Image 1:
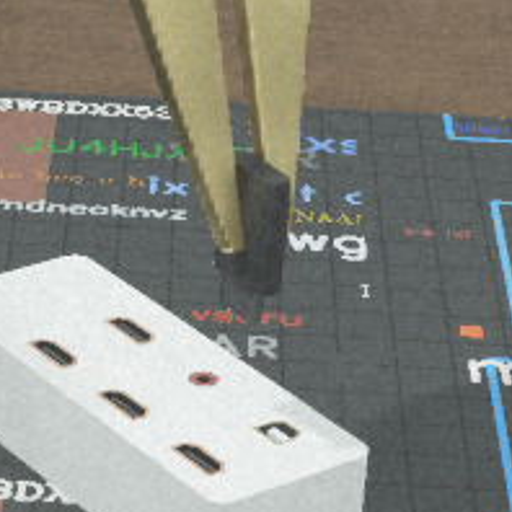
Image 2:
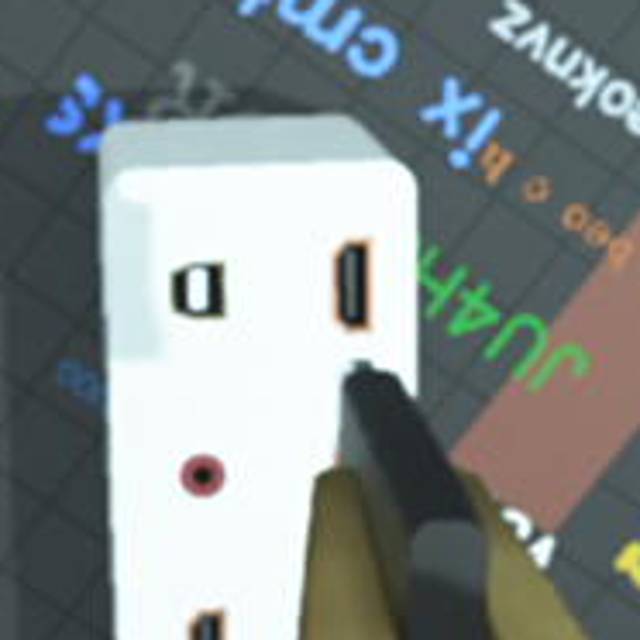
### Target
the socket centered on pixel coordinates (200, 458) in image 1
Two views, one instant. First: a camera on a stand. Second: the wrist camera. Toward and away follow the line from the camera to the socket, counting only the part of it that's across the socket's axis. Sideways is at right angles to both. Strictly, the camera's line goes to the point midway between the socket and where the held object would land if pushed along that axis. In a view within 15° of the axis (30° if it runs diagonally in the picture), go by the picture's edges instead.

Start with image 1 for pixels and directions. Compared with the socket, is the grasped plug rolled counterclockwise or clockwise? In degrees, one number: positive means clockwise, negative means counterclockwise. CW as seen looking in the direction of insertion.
+2

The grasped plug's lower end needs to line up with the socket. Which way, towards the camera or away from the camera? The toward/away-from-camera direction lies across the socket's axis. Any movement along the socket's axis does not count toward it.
Towards

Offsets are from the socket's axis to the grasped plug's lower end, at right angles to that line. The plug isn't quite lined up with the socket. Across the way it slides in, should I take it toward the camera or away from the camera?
toward

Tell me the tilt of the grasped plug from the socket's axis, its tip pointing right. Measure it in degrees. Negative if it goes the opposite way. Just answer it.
-2
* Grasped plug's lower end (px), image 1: (242, 312)
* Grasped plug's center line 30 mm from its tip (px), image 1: (255, 200)
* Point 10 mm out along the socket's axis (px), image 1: (202, 422)
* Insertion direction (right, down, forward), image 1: [-0.05, 0.87, 0.49]
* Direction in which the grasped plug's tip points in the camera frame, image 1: [-0.08, 0.87, 0.48]
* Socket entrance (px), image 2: (352, 285)
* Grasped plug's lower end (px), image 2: (351, 408)
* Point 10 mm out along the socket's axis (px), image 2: (369, 312)
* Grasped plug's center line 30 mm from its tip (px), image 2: (421, 560)
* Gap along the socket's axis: 38 mm
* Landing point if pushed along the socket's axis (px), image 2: (289, 287)
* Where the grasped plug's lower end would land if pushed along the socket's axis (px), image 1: (232, 447)

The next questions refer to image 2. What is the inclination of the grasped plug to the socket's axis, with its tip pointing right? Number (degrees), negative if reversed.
+1
